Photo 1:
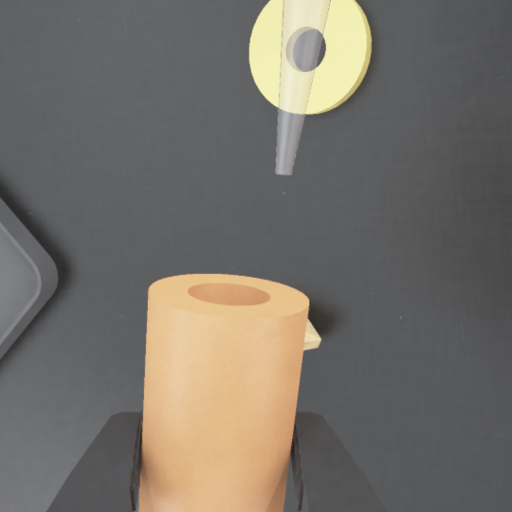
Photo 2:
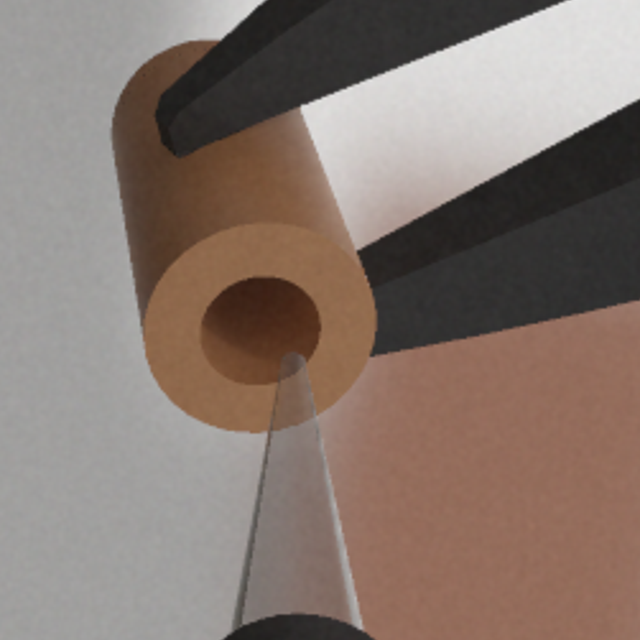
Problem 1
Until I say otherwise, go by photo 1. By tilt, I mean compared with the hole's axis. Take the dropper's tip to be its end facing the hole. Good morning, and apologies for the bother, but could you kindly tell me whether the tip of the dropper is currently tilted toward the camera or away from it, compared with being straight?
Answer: Toward
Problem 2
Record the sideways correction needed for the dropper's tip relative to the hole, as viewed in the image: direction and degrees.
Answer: Right, 2°
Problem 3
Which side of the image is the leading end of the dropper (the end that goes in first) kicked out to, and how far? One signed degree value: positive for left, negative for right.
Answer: 2°
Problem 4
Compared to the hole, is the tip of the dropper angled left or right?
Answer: Left.
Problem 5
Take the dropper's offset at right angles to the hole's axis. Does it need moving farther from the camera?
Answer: Yes.
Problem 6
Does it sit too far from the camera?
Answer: No.
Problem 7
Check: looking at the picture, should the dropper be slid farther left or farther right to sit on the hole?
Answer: Farther left
